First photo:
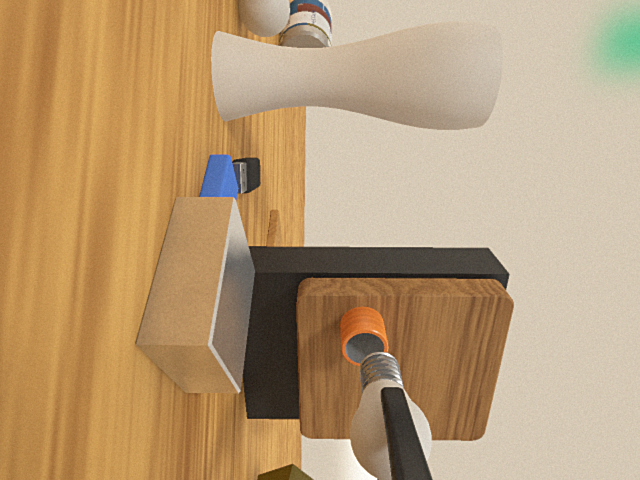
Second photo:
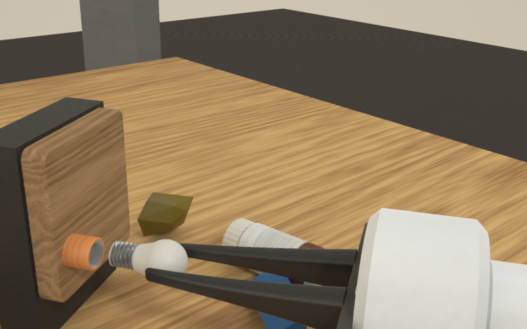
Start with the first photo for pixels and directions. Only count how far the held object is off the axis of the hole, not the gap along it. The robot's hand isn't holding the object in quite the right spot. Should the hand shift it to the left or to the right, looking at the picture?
It should shift it to the left.
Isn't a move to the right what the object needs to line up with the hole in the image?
No
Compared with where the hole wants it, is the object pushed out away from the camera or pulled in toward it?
Pulled in
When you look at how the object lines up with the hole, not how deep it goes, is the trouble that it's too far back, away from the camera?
No
